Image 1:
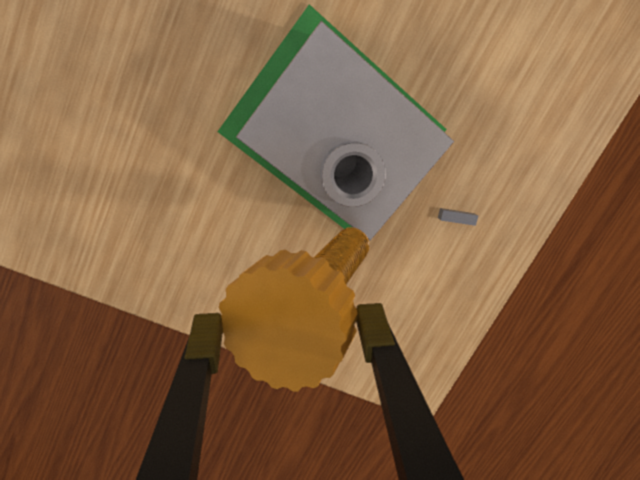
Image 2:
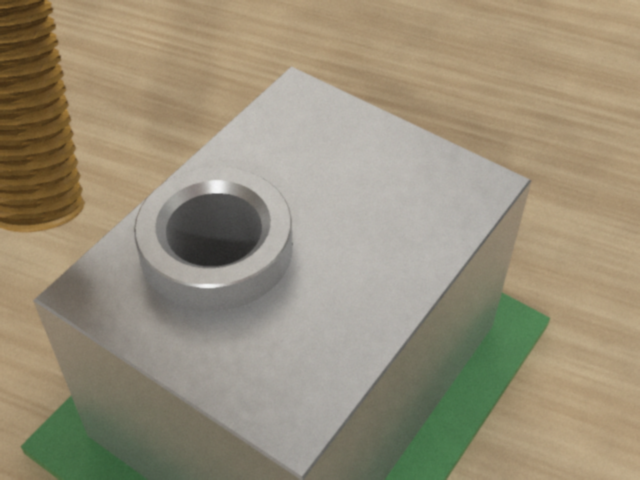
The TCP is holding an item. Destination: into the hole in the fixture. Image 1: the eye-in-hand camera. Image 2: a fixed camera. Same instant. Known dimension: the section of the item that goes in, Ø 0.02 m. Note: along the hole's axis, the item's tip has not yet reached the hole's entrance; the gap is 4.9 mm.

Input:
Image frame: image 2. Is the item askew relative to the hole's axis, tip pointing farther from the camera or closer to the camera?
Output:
Closer
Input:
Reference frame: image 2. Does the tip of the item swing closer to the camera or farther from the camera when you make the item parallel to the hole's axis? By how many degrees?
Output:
Farther, 22.5 degrees
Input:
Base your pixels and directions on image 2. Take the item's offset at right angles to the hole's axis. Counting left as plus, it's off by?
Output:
35 mm
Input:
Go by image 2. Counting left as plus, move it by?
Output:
-35 mm
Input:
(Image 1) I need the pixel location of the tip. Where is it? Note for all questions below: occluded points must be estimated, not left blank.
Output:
[352, 244]
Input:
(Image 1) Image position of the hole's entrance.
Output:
[354, 175]
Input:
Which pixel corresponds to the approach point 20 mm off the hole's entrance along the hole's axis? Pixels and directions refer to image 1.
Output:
[360, 182]
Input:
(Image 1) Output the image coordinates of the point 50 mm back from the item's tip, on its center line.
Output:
[324, 277]
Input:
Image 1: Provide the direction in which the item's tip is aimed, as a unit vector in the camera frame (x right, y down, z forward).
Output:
[0.30, -0.31, 0.90]
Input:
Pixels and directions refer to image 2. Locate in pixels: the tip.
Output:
[38, 212]
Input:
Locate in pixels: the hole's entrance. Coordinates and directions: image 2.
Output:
[213, 222]
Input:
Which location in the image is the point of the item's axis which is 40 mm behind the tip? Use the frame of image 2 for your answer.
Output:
[3, 26]
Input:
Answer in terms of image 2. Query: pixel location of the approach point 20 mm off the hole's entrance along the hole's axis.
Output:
[204, 158]
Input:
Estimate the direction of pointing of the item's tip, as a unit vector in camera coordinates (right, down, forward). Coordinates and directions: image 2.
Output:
[0.02, 0.88, 0.47]
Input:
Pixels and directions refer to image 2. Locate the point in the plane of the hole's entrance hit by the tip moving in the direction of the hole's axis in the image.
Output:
[43, 227]
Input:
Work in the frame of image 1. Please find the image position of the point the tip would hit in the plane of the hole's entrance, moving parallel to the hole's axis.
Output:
[351, 241]
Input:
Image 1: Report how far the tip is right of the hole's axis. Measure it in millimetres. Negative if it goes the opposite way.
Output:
-1
